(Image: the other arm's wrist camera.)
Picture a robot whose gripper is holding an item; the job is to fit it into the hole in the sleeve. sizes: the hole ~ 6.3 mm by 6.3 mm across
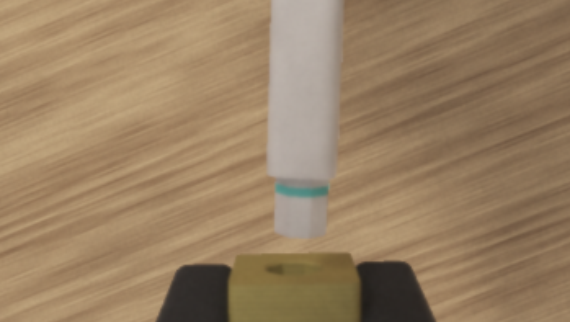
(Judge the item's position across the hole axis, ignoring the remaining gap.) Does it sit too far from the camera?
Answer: No.
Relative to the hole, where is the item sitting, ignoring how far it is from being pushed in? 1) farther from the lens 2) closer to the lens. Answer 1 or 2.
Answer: 2
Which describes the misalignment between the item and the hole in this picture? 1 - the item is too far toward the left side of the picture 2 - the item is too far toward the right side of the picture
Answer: 2
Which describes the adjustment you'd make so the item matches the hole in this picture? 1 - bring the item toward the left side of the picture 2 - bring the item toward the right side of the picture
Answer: 1
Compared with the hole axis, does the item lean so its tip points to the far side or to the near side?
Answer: far side
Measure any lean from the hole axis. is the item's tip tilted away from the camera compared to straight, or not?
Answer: yes
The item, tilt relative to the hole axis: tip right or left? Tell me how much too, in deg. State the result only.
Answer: 3° left
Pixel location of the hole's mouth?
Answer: (293, 267)
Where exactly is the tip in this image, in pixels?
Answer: (300, 231)
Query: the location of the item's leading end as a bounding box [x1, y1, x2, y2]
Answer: [274, 223, 326, 239]
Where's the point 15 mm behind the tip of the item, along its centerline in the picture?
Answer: (305, 95)
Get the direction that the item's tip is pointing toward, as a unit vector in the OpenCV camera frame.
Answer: [-0.03, 0.99, 0.17]
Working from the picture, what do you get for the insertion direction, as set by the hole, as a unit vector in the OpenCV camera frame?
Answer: [0.02, 1.00, 0.08]
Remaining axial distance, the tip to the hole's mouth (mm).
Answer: 5.3 mm
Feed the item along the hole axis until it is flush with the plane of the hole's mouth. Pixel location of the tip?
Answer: (301, 278)
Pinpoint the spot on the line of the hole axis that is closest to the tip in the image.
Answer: (292, 222)
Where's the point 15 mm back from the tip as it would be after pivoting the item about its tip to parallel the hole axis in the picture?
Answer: (298, 94)
